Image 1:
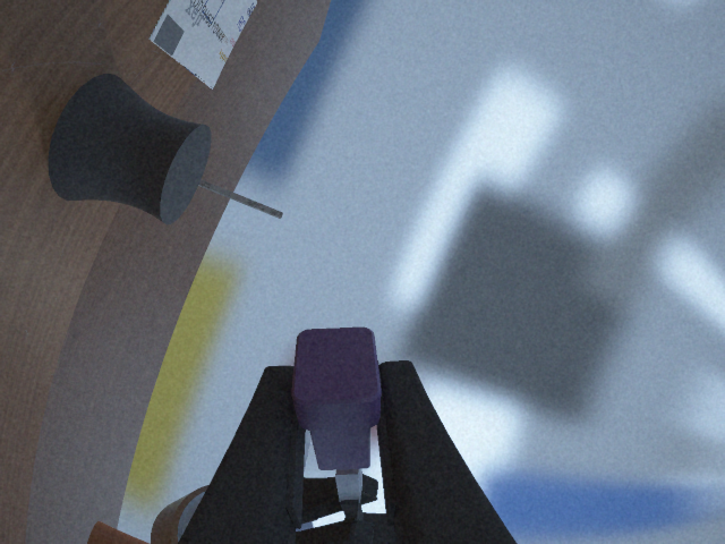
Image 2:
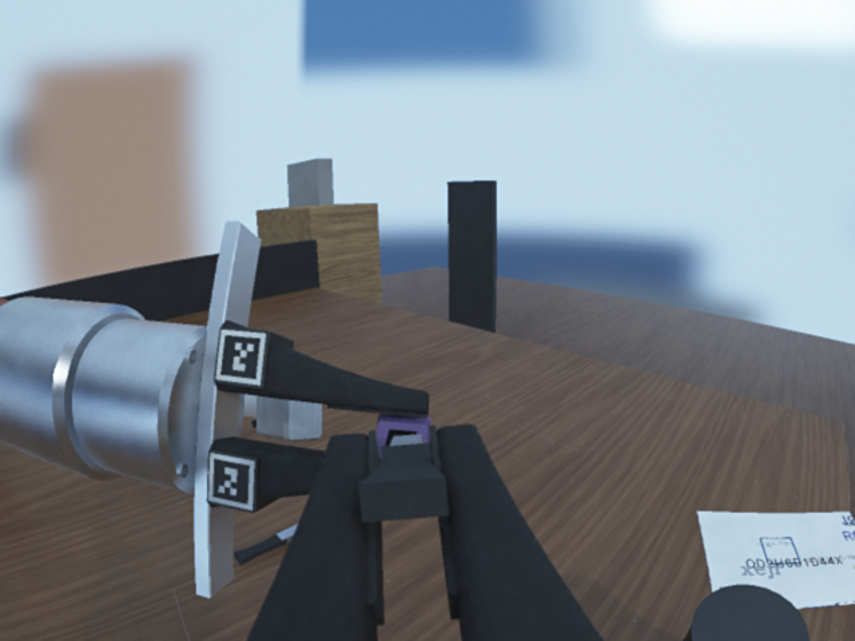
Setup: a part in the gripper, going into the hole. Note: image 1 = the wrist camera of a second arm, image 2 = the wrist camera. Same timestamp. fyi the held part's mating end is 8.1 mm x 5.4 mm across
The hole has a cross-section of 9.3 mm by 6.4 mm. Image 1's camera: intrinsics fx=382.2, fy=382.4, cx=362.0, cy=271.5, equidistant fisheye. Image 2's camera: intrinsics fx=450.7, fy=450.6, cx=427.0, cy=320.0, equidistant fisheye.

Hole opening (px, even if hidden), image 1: (343, 441)
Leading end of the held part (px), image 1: (348, 462)
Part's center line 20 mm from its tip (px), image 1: (351, 492)
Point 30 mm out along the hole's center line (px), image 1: (349, 494)
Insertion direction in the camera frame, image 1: [-0.01, -0.82, -0.57]
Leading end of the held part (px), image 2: (408, 446)
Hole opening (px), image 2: (401, 442)
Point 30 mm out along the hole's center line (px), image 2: (397, 458)
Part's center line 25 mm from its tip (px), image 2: (406, 462)
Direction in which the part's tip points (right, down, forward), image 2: [-0.03, 0.16, 0.99]
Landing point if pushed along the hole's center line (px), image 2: (409, 440)
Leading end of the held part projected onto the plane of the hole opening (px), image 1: (346, 434)
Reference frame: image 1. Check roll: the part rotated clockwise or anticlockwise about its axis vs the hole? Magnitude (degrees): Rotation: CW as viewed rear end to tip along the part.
10° anticlockwise
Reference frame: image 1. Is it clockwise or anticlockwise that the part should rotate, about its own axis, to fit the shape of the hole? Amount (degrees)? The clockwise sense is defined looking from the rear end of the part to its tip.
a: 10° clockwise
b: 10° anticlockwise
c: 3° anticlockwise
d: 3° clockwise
a
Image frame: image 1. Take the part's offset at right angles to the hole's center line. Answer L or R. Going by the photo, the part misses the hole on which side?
R
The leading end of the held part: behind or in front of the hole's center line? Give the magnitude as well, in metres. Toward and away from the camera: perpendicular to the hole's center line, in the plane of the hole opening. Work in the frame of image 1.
0.0018 m behind
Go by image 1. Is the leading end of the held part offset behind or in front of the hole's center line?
Behind
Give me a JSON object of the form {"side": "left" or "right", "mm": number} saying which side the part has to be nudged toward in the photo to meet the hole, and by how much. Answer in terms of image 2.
{"side": "left", "mm": 1.9}
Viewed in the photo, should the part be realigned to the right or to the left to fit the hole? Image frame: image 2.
Left
